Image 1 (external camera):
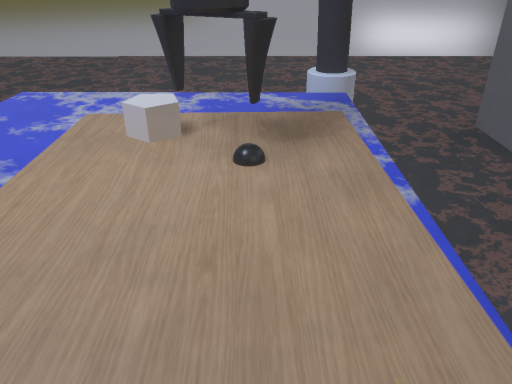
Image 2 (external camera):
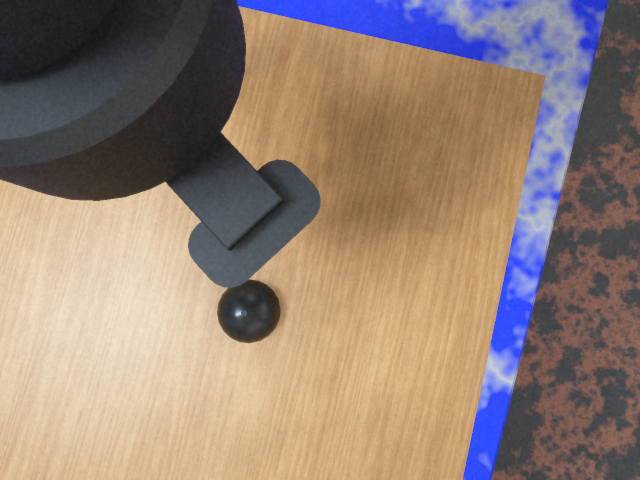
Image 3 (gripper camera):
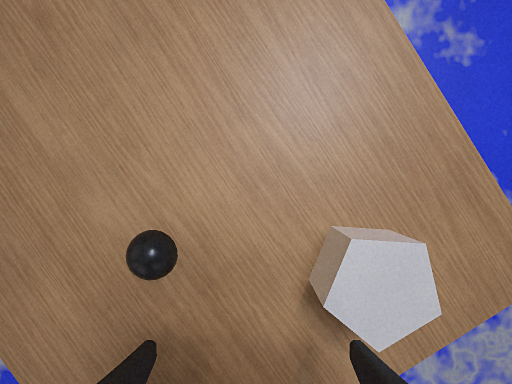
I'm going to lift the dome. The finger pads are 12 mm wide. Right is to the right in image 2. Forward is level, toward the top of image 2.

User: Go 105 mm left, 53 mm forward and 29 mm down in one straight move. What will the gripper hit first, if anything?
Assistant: The pentagonal block
